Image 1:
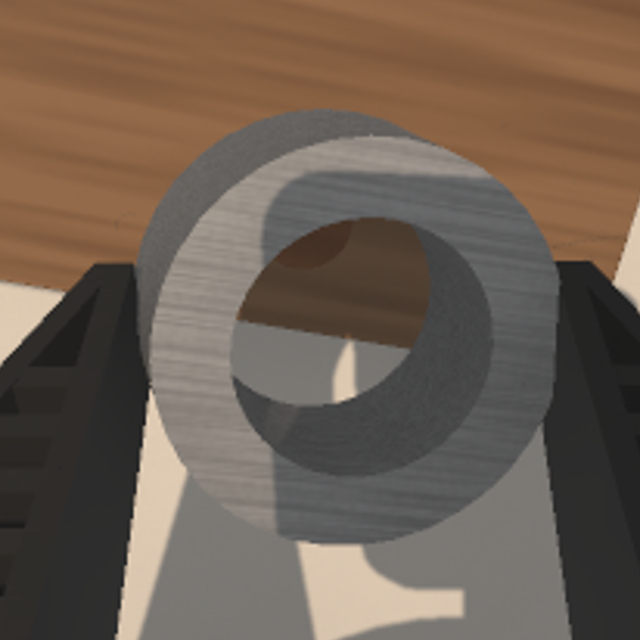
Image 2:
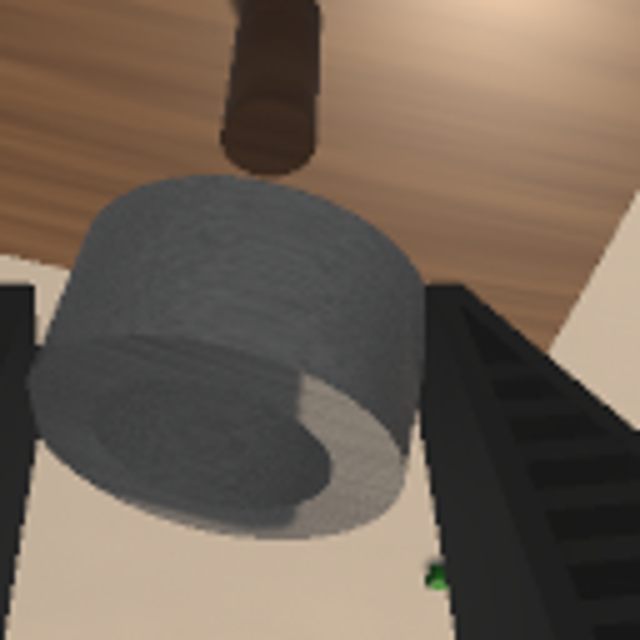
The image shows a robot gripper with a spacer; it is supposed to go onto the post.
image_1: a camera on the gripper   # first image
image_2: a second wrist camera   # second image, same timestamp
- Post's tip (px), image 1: [303, 223]
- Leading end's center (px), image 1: [317, 295]
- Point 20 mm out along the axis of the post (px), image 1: [315, 289]
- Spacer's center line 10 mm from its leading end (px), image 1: [341, 323]
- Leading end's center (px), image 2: [254, 294]
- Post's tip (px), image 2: [268, 140]
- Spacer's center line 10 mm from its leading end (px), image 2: [231, 374]
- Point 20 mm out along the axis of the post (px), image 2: [256, 261]
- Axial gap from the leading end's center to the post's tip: 23.8 mm
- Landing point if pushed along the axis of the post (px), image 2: [268, 147]
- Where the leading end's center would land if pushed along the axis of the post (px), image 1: [303, 215]
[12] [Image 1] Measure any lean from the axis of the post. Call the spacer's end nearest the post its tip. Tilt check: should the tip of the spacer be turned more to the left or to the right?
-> right
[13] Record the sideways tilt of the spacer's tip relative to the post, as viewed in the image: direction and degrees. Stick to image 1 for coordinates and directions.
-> Left, 9.4°
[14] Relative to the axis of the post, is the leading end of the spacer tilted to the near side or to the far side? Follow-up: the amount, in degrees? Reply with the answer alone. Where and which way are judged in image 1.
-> 6.0 degrees to the far side
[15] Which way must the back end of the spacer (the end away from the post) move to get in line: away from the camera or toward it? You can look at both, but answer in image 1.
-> Away from the camera
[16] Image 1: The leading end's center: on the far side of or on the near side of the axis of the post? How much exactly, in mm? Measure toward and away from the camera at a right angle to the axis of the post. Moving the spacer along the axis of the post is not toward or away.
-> 0.9 mm to the near side
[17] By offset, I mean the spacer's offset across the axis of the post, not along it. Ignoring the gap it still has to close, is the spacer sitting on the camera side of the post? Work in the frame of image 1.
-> Yes
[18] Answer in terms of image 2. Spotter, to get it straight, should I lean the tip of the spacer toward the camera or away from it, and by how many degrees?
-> Away from the camera, 7.7°
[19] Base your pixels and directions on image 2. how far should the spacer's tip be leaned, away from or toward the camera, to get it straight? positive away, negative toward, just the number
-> +7.7°
